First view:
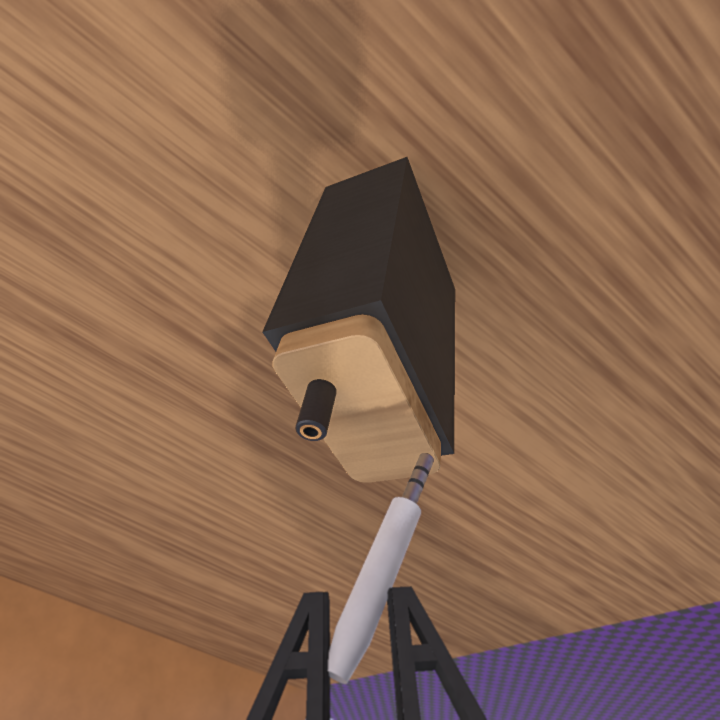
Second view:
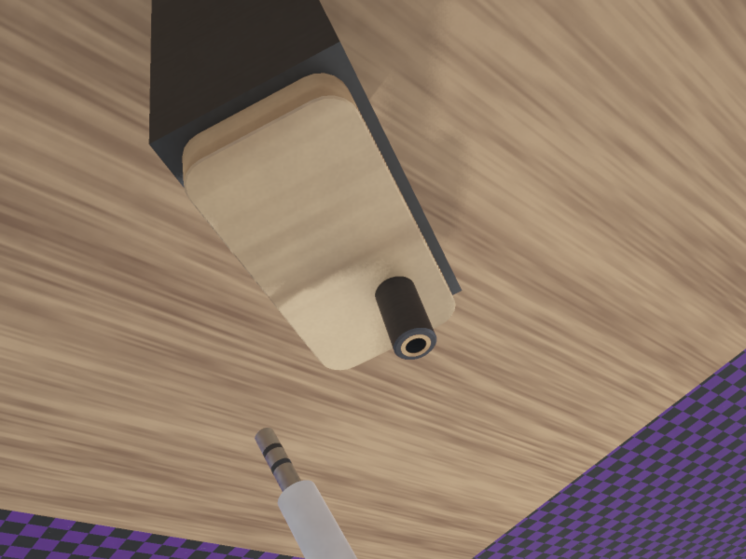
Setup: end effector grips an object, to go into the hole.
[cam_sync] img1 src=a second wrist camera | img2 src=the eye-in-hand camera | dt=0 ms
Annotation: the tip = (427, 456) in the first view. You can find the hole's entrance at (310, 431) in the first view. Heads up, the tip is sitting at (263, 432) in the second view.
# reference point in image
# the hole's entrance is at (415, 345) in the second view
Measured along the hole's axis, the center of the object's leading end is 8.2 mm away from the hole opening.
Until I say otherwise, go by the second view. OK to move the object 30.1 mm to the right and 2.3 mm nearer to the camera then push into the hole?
No. Swing the object's rear end 16.0° to the left, pivoting on its tip. Then make that move, and guide it straight in.
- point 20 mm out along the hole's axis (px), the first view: (292, 500)
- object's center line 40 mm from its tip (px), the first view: (355, 627)
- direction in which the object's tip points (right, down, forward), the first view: [0.41, -0.64, 0.65]
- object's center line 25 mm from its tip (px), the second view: (327, 551)
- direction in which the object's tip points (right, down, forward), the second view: [-0.49, -0.56, 0.67]
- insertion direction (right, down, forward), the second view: [-0.23, -0.64, 0.73]
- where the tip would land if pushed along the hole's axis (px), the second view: (258, 396)
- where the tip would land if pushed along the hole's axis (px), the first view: (429, 428)
